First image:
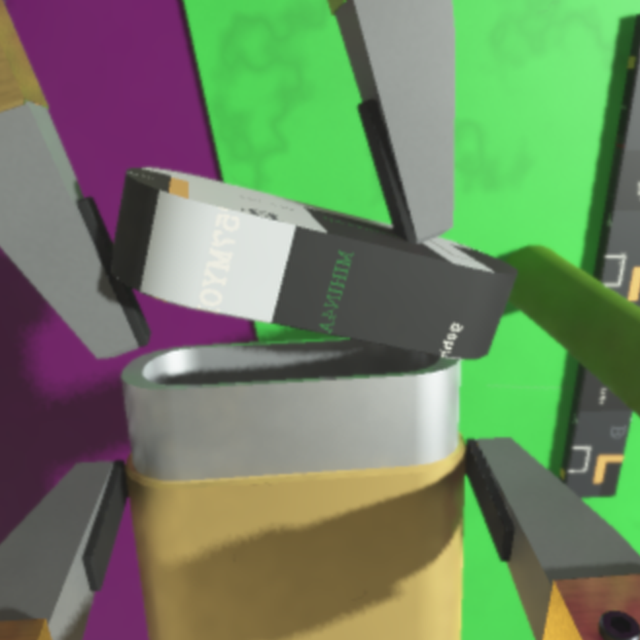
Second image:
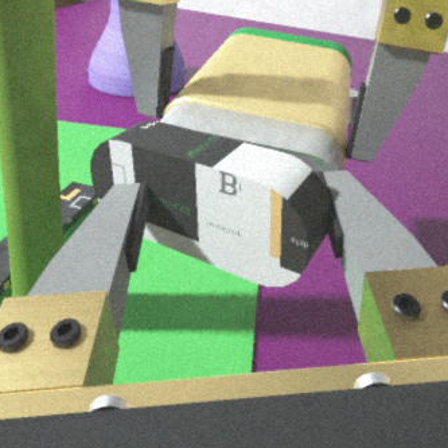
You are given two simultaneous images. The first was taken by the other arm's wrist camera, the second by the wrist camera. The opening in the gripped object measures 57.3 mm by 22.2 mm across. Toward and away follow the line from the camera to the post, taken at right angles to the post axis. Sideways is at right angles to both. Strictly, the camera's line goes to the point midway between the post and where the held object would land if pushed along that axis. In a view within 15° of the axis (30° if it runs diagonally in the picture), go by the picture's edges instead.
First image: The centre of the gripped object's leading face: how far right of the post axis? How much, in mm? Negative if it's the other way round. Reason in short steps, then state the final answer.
Leading end at (309, 306), post at (293, 359)
Gap along the axis ≈ 9.8 mm
Pushed straight on, it lands at (311, 363)
Its miss has a component of 18.4 px right
Scale that way ≈ 6.03 px/mm
Offset = 18.4 / 6.03 = 3.1 mm
=> 3.1
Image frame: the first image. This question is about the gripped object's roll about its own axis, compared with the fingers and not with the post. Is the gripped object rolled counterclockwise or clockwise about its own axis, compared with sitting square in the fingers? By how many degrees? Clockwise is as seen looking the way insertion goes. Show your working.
Across its leading end, its midline runs from (110, 265) to (479, 341)
Square in the fingers, that would run from (110, 267) to (476, 339)
So it's rolled about 2° clockwise
=> 2° clockwise
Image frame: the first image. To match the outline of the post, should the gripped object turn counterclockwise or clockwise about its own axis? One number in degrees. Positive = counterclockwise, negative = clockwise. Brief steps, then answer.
Across its leading end, its midline runs from (110, 265) to (479, 341)
Matched to the post, that would run from (115, 259) to (487, 349)
So it's rolled about 7° counterclockwise
=> -7
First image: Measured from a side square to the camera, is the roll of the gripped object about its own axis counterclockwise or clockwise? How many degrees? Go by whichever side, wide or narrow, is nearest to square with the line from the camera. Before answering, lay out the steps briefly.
Across its leading end, its midline runs from (110, 265) to (479, 341)
Square to the camera, that would run from (121, 254) to (492, 356)
So it's rolled about 14° counterclockwise
=> 14° counterclockwise
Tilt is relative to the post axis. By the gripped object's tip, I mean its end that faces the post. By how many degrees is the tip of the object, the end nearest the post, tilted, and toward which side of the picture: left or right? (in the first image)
17° to the left
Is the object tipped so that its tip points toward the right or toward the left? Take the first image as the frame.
Its tip points toward the left.
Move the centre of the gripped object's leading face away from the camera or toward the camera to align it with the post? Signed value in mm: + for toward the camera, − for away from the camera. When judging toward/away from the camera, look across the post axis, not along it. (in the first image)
-2.5
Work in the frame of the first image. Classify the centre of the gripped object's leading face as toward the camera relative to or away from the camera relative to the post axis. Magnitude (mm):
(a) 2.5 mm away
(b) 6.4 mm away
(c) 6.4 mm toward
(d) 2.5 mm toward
d
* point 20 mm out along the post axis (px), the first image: (286, 240)
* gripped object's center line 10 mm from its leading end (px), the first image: (325, 246)
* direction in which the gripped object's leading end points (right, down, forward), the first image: [-0.26, 0.92, 0.29]
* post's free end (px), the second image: (237, 171)
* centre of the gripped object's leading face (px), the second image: (218, 181)
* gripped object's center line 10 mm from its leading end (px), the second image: (195, 200)
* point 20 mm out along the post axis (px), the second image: (217, 217)
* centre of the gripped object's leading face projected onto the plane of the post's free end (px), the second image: (228, 161)
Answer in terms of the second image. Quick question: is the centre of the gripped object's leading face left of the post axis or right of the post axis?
left
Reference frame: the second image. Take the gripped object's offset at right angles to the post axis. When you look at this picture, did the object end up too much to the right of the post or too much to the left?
left
